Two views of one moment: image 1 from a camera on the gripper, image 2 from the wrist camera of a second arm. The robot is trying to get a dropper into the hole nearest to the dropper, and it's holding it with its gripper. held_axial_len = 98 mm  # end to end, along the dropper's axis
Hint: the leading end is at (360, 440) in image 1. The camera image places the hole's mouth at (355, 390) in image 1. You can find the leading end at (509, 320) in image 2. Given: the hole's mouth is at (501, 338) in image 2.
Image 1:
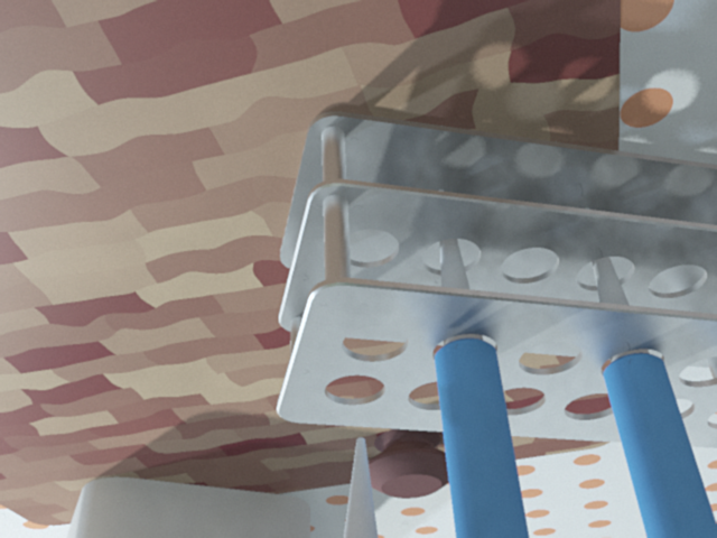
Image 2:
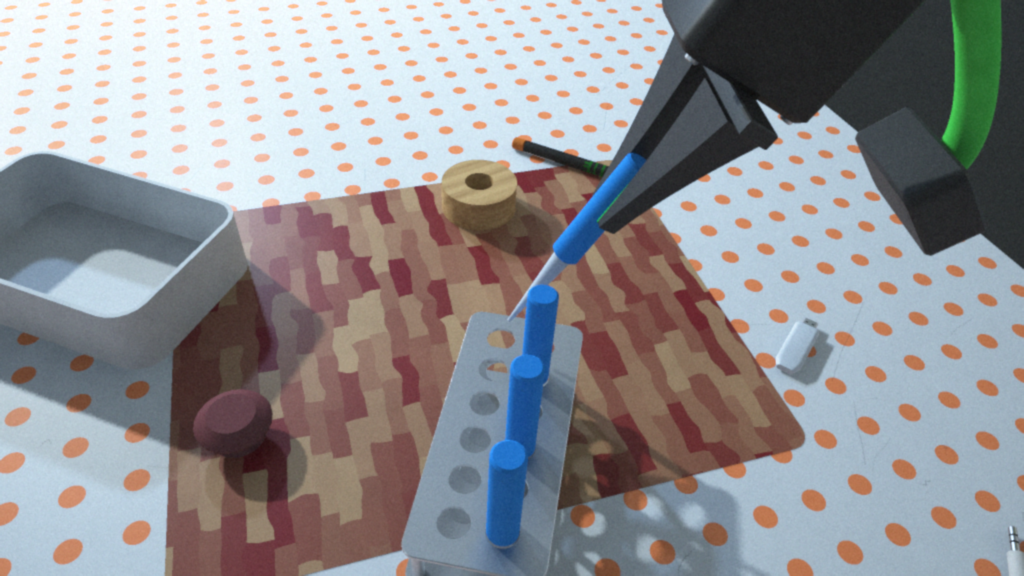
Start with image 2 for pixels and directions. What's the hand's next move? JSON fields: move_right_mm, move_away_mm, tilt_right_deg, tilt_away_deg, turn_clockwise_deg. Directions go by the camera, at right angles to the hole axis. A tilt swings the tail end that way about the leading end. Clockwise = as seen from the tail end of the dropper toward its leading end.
{"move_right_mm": -3.2, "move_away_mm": 0.4, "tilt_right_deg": -29, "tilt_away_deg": -5, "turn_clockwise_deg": 0}
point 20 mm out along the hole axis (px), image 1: (359, 477)
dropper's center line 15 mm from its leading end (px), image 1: (360, 488)
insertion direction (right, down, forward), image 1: [-0.04, -0.79, 0.61]
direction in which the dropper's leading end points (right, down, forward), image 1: [0.00, -0.39, 0.92]
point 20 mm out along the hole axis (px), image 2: (502, 309)
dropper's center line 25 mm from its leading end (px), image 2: (538, 285)
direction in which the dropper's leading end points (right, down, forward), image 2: [-0.53, 0.64, 0.55]
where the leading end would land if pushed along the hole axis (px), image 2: (507, 339)
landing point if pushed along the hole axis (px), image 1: (358, 383)

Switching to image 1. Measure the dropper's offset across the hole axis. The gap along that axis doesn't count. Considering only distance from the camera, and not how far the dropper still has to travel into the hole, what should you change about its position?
Move it farther from the camera

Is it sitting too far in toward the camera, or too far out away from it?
Too far in toward the camera
